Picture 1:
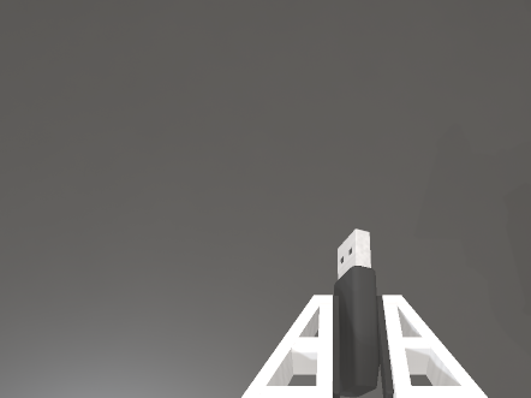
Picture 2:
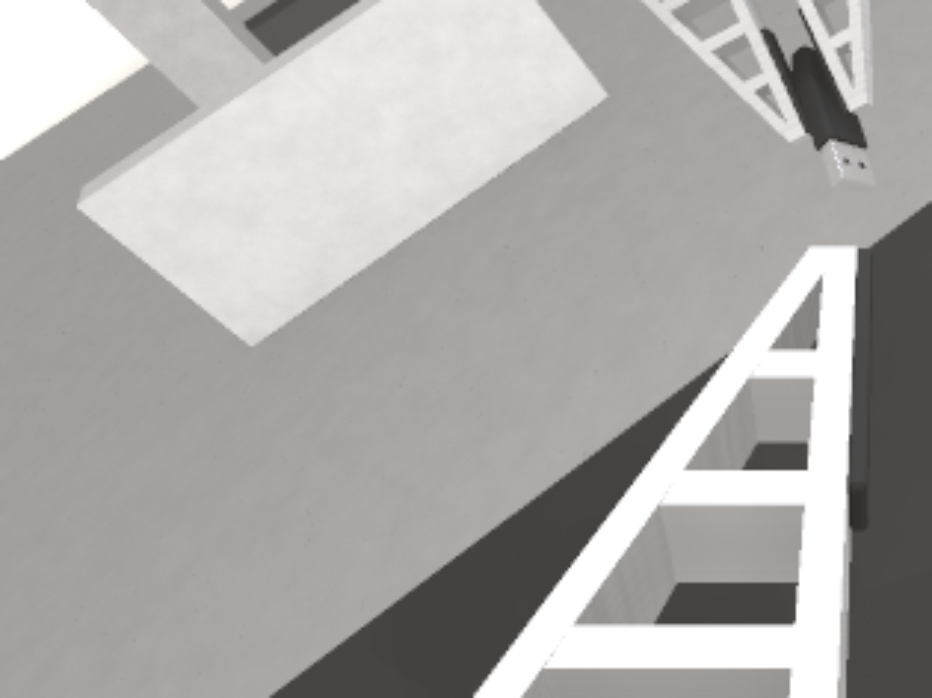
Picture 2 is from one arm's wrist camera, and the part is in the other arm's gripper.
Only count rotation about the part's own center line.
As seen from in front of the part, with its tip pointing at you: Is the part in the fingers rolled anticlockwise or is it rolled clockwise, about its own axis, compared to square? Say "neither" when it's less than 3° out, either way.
anticlockwise
